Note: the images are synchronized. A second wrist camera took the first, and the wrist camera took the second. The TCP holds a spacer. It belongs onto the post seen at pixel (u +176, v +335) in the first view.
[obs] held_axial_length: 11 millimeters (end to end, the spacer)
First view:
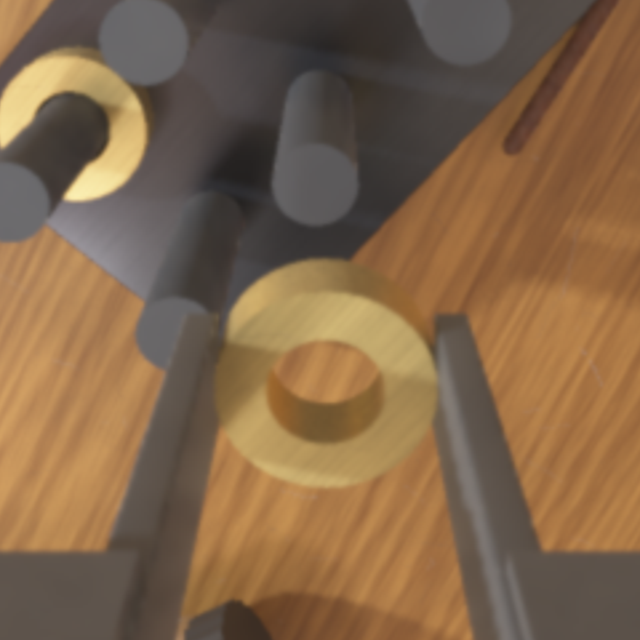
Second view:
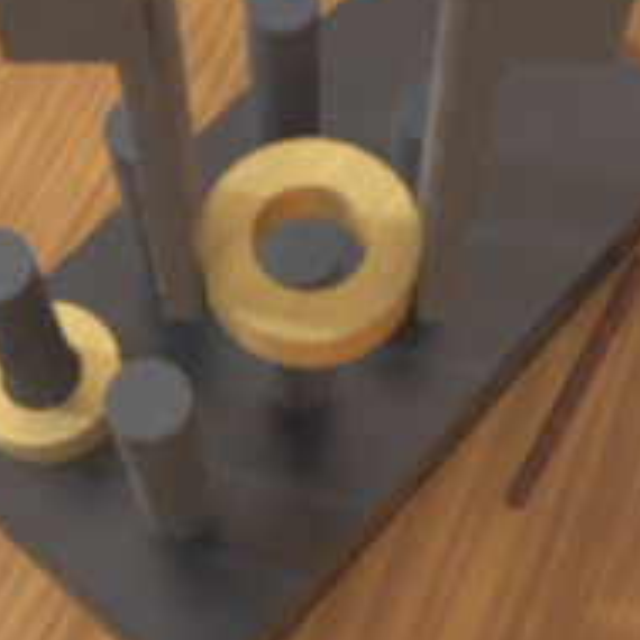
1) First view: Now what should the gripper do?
Swing the spacer's back end 3° closer to the camera, pivoting on its leading end. Shift the spacer 24.8 mm left and 14.9 mm farther from the camera. Then guide it straight on.
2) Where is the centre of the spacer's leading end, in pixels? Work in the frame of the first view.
(326, 354)
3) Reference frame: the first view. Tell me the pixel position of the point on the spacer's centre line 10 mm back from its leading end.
(325, 389)
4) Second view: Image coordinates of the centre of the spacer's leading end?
(310, 268)
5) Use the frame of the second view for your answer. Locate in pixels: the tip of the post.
(147, 398)
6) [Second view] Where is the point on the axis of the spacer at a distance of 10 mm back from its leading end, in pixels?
(309, 239)
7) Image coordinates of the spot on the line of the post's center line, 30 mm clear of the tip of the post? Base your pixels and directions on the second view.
(124, 322)
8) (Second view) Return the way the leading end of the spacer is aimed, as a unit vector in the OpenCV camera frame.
[0.01, 0.37, 0.93]
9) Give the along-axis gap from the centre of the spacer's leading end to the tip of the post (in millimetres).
27.2
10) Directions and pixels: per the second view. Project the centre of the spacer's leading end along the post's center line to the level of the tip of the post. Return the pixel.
(310, 341)
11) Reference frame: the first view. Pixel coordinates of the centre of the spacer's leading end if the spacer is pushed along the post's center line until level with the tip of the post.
(327, 282)
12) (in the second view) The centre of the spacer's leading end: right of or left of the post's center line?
Right
